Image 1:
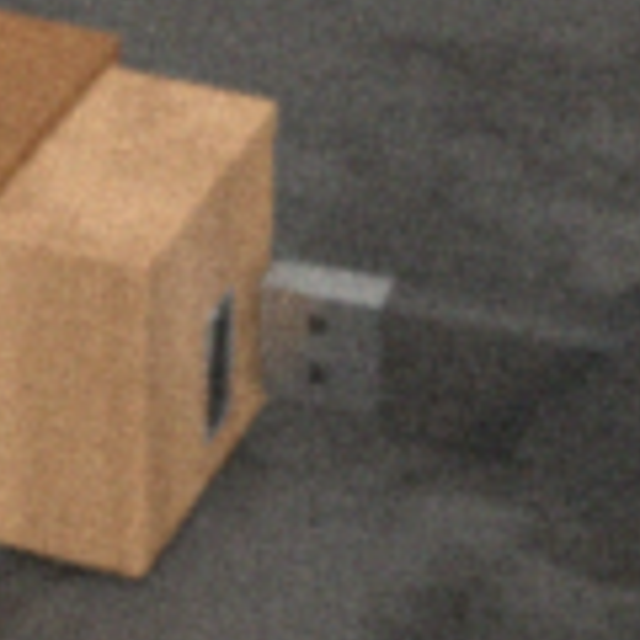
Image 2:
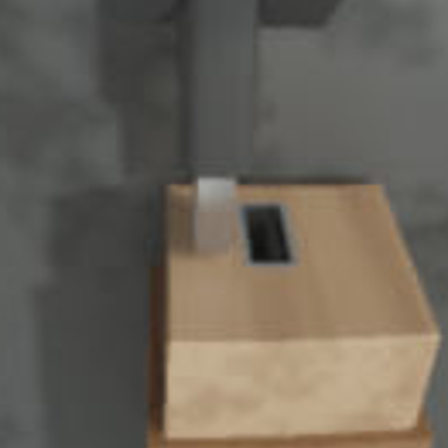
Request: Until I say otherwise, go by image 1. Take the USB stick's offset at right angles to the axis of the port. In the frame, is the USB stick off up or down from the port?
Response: up
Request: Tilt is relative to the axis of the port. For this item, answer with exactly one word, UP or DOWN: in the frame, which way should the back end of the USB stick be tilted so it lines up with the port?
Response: DOWN
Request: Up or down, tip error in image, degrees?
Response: Down 3°
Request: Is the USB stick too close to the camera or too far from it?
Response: Too far
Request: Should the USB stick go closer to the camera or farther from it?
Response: Closer
